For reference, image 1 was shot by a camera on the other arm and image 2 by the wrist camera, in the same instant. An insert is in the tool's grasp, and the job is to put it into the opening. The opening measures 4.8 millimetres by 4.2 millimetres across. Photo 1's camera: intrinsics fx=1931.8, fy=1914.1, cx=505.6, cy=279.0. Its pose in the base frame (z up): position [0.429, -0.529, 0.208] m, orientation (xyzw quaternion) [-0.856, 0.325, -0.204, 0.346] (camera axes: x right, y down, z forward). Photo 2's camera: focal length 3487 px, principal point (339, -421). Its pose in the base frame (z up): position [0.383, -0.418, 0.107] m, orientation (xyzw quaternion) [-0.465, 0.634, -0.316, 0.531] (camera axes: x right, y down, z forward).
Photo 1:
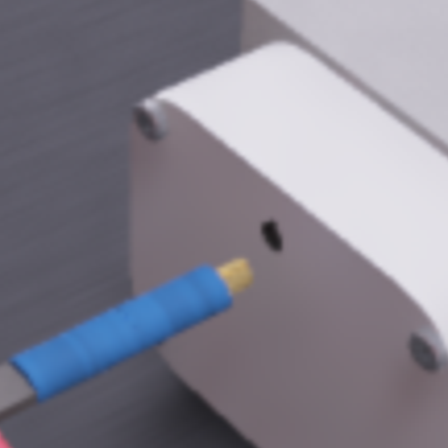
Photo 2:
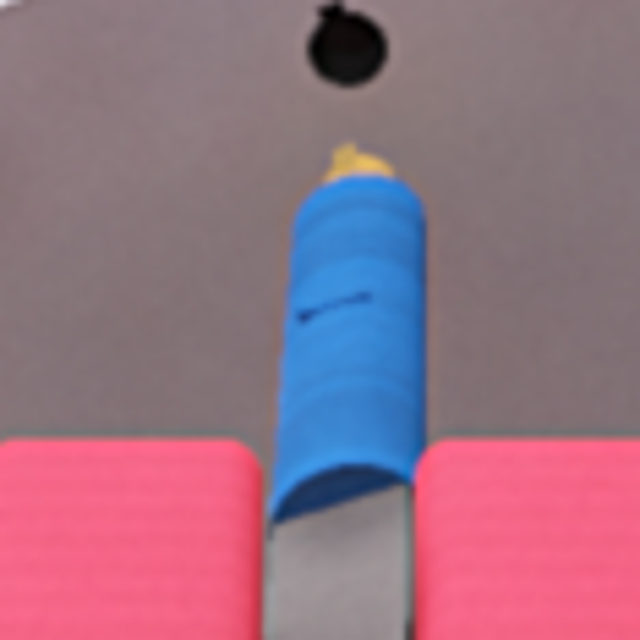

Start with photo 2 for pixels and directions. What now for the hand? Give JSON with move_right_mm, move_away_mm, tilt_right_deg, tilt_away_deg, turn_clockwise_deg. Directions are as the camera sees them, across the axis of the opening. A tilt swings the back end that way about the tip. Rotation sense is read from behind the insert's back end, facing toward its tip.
{"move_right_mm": -0.5, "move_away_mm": -6.4, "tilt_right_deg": 1, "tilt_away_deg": 0, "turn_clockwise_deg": -2}
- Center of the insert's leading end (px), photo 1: (244, 273)
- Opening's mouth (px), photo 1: (272, 236)
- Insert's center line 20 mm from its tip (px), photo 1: (113, 337)
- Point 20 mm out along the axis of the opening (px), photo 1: (143, 303)
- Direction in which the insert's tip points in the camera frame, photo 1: [0.72, -0.40, 0.56]
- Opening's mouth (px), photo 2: (347, 49)
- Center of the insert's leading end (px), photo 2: (360, 187)
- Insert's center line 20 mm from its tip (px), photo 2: (353, 376)
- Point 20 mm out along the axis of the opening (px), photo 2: (350, 217)
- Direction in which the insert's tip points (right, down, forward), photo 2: [0.02, -0.26, 0.97]
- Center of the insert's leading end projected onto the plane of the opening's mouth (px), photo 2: (360, 164)
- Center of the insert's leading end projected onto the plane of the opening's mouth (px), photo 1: (261, 264)
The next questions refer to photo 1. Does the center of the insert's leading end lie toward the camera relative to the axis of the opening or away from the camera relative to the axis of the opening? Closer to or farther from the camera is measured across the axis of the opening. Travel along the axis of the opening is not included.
Away
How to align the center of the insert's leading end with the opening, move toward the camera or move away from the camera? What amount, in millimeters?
6 mm toward
